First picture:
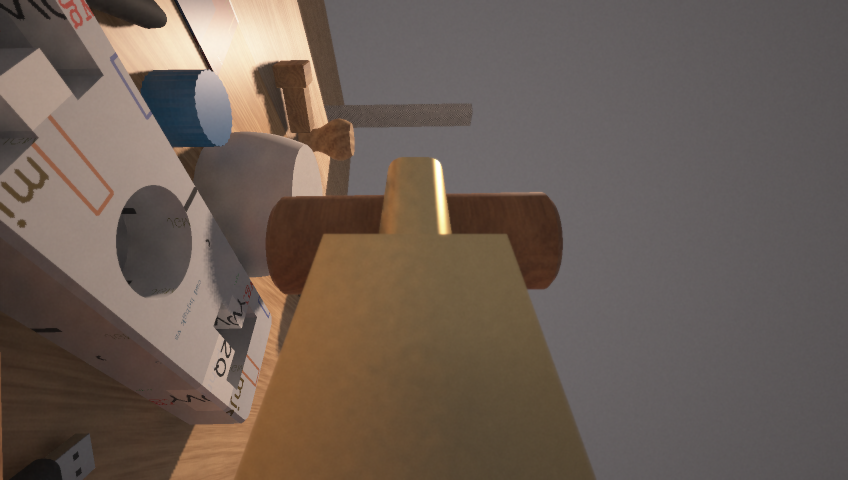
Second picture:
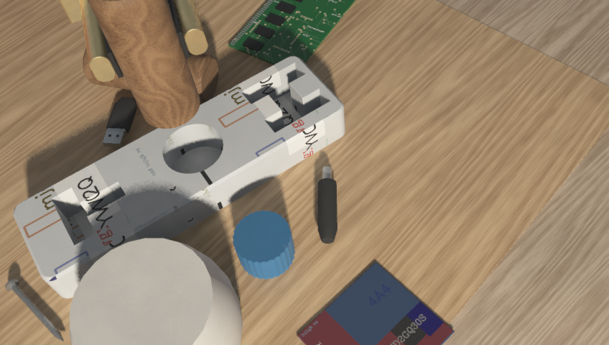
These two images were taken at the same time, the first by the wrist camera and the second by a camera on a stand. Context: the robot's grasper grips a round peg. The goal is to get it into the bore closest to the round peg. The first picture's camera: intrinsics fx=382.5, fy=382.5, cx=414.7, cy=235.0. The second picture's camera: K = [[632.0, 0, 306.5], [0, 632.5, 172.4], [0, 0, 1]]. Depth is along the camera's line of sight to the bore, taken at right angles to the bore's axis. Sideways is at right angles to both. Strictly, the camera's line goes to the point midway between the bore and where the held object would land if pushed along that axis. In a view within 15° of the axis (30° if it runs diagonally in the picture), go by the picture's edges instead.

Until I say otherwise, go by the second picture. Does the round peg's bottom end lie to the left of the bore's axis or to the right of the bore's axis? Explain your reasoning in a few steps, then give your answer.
Tip at (172, 107), bore at (192, 148)
Gap along the axis ≈ 38.2 mm
Pushed straight in, it lands at (189, 149)
Its miss has a component of 3.8 px to the left
Scale that way ≈ 1.72 px/mm
Offset = 3.8 / 1.72 = 2.2 mm
=> Left
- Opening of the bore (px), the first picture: (159, 242)
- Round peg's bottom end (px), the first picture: (281, 245)
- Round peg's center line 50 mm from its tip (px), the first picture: (436, 242)
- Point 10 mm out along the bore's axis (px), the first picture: (191, 241)
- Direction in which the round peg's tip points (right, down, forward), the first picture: [-1.00, 0.02, -0.01]
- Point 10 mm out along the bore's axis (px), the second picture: (188, 137)
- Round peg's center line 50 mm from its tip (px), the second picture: (144, 40)
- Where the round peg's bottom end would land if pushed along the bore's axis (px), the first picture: (162, 247)
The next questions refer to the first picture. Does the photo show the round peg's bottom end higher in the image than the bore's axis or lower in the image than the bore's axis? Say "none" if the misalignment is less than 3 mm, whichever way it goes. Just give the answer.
none
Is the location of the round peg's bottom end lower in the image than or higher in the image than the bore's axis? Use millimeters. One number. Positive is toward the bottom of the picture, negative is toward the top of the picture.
1.8
